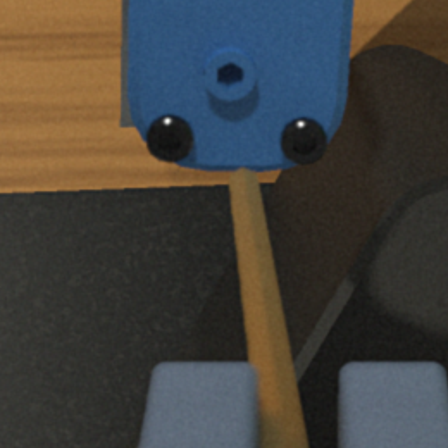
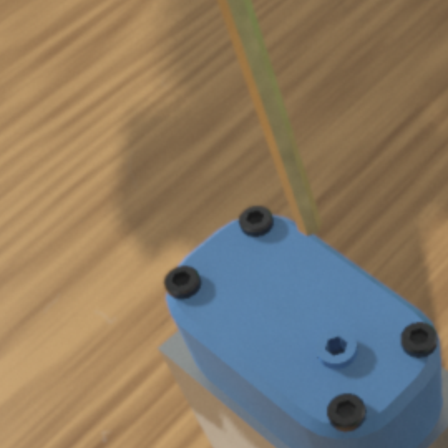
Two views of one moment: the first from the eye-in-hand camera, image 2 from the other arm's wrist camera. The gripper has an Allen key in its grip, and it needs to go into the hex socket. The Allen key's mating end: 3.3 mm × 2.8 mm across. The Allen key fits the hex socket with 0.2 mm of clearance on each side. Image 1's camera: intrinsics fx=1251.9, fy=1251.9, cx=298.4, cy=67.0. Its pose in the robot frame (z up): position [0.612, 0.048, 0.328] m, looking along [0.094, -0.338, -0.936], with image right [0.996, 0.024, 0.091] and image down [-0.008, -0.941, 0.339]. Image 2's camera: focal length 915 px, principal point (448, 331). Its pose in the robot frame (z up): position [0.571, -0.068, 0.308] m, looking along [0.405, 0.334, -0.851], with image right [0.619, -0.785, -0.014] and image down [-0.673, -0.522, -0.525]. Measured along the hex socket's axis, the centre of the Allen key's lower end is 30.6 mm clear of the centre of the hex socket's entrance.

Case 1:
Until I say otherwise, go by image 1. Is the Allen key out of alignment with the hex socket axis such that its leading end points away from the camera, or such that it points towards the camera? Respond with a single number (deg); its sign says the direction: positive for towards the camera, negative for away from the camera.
-6
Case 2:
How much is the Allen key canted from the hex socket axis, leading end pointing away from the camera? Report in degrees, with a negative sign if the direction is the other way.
6
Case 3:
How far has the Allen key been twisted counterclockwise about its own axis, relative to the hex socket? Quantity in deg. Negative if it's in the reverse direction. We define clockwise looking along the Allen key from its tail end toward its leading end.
4
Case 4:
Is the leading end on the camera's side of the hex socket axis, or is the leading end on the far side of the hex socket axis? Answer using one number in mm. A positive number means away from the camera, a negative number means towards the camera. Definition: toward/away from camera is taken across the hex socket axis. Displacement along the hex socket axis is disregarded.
0
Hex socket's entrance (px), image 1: (230, 76)
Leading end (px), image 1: (243, 181)
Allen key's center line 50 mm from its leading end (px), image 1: (281, 434)
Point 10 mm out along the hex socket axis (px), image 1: (233, 105)
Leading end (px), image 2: (310, 228)
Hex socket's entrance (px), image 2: (336, 346)
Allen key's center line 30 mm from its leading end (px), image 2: (247, 38)
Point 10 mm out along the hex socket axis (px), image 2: (328, 312)
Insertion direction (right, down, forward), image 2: [0.01, 0.52, 0.85]
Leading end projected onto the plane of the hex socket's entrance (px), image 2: (337, 346)
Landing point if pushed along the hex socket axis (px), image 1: (231, 77)
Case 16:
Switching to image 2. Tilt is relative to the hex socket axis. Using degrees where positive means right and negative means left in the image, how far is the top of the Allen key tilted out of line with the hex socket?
-4°
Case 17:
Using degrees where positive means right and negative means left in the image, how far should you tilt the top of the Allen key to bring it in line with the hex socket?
4°
